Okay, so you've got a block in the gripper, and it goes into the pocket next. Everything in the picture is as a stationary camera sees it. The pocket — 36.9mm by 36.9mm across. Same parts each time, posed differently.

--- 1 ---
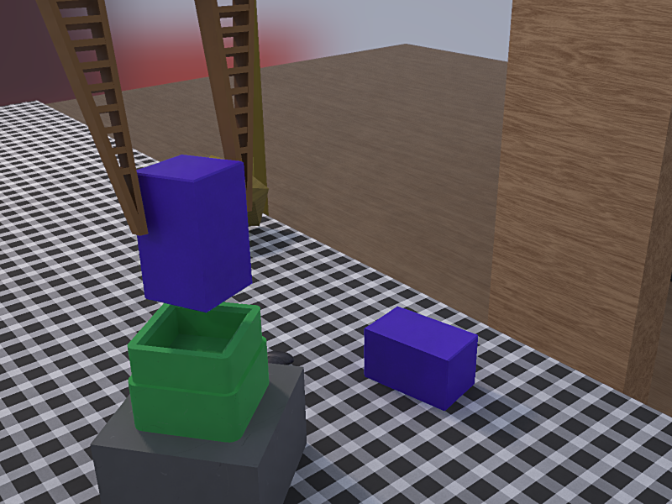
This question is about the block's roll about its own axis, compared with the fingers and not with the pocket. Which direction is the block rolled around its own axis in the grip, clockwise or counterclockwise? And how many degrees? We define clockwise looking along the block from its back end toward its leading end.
counterclockwise, 29°

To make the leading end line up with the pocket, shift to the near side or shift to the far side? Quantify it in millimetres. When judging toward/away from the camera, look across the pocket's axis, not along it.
near side, 4 mm

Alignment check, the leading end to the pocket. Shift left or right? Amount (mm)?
left, 3 mm

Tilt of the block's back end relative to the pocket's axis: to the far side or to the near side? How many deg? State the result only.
far side, 4°

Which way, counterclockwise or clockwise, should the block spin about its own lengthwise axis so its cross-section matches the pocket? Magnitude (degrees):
counterclockwise, 16°
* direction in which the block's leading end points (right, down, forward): [0.03, 0.94, 0.35]

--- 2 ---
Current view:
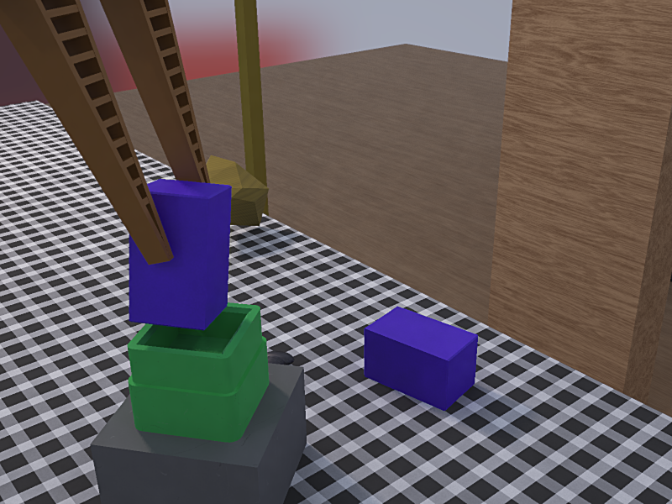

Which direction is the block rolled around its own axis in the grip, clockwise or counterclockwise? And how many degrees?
counterclockwise, 10°

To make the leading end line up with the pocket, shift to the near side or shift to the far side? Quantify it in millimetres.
near side, 3 mm

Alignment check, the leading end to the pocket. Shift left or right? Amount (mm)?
right, 7 mm

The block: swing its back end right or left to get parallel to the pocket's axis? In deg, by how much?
left, 7°

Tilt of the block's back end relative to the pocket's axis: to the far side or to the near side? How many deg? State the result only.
far side, 9°

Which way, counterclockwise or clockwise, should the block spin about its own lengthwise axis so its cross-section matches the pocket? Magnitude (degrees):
clockwise, 4°
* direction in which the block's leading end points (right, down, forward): [-0.07, 0.97, 0.24]

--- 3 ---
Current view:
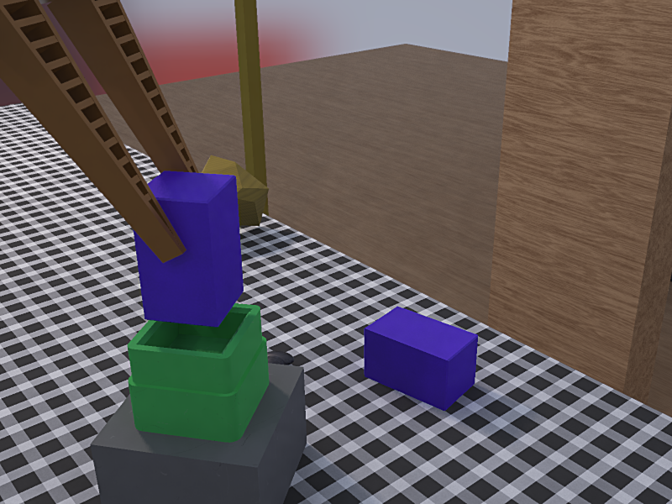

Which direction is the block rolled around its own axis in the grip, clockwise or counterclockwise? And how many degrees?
0°

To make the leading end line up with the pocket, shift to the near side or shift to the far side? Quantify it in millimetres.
near side, 5 mm

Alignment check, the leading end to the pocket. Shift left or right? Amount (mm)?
left, 1 mm

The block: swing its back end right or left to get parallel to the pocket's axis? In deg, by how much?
0°

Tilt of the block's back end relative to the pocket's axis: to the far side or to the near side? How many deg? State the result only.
0°

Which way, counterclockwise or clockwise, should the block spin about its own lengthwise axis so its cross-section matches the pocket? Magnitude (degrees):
0°
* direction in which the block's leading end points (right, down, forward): [0.01, 0.91, 0.41]

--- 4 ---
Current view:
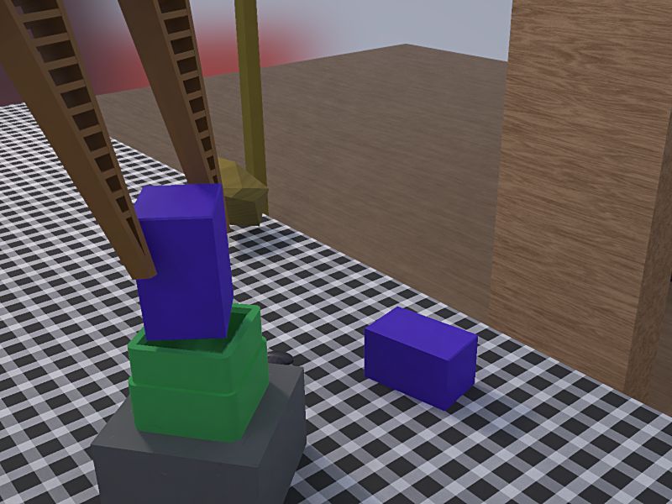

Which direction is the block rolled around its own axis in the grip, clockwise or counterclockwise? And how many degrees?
counterclockwise, 31°

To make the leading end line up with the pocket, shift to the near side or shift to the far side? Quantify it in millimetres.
far side, 2 mm

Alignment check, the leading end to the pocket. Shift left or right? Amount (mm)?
right, 2 mm

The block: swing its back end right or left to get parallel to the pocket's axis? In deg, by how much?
right, 1°

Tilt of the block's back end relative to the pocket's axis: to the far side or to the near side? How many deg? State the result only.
near side, 3°

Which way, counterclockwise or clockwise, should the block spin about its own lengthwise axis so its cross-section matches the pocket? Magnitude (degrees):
clockwise, 14°
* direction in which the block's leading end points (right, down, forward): [0.03, 0.88, 0.47]

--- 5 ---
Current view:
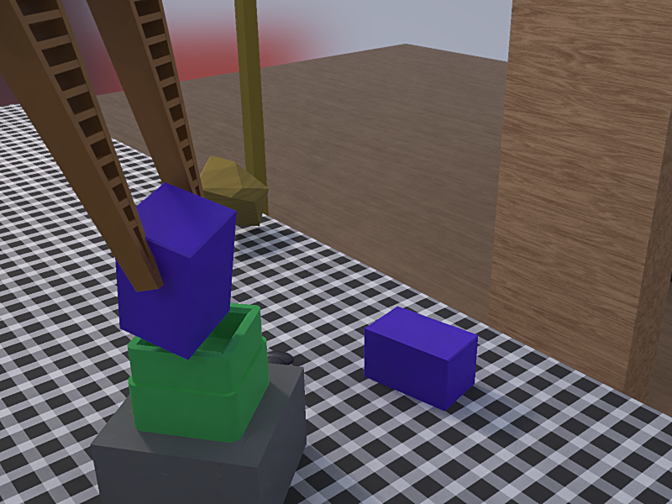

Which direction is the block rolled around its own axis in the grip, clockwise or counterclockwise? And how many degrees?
clockwise, 2°

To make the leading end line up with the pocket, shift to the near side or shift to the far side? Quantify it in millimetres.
far side, 7 mm

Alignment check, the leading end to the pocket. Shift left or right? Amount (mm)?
right, 9 mm

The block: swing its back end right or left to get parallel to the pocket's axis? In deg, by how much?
left, 5°

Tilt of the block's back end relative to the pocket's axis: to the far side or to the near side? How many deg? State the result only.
near side, 17°

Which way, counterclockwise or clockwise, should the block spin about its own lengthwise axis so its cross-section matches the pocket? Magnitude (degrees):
counterclockwise, 11°
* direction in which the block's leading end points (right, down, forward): [-0.14, 0.76, 0.64]

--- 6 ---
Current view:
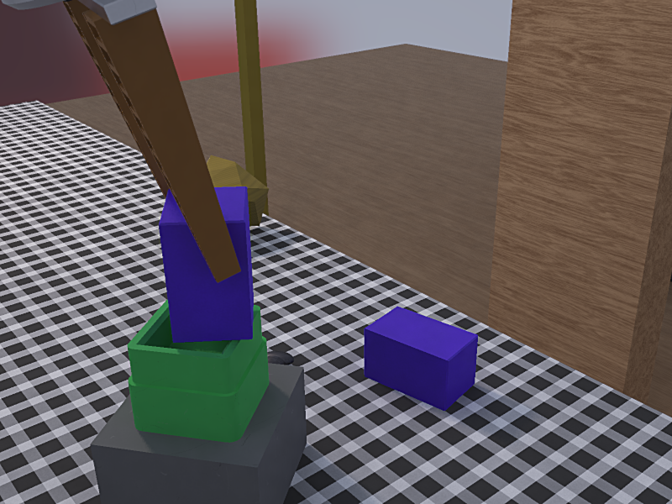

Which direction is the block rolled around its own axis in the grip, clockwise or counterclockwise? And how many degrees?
clockwise, 20°

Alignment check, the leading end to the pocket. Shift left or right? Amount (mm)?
left, 9 mm

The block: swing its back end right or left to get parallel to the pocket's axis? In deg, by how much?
0°

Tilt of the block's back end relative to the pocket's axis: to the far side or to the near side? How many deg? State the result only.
near side, 4°

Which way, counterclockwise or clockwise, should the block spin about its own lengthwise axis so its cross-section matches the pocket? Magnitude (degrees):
clockwise, 17°
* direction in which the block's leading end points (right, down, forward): [0.00, 0.87, 0.48]

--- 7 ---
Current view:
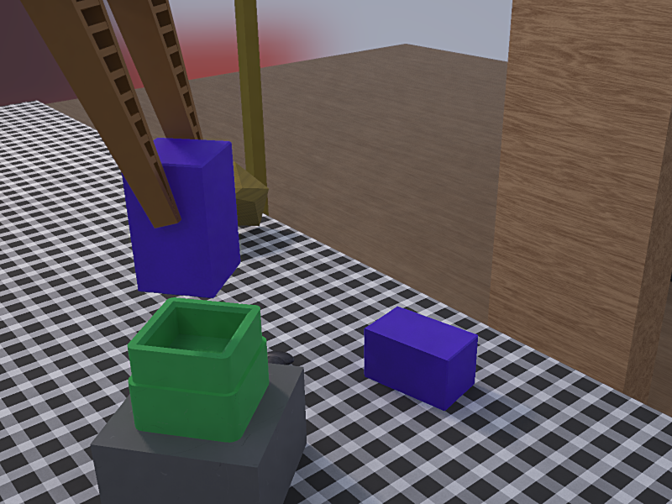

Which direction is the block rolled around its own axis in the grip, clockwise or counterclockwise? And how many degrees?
0°

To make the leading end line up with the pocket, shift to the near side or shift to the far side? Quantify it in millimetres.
0 mm

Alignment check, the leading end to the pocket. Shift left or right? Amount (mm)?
0 mm

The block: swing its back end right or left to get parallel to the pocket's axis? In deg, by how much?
0°

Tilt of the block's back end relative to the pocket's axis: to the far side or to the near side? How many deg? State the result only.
0°

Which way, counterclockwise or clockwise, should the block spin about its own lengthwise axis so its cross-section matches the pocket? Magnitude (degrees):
0°
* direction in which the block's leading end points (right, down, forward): [0.01, 0.91, 0.42]

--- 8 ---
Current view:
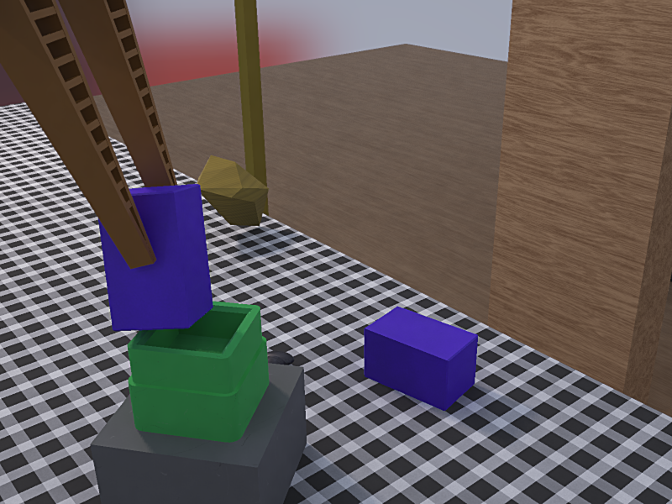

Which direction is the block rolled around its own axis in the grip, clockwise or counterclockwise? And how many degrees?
counterclockwise, 1°

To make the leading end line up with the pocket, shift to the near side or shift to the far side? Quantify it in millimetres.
far side, 1 mm

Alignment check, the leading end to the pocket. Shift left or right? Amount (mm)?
right, 14 mm

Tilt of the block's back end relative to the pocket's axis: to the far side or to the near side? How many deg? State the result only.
far side, 16°

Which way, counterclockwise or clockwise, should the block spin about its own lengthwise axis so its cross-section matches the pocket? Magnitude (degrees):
clockwise, 5°
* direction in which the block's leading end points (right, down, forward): [0.08, 0.98, 0.16]
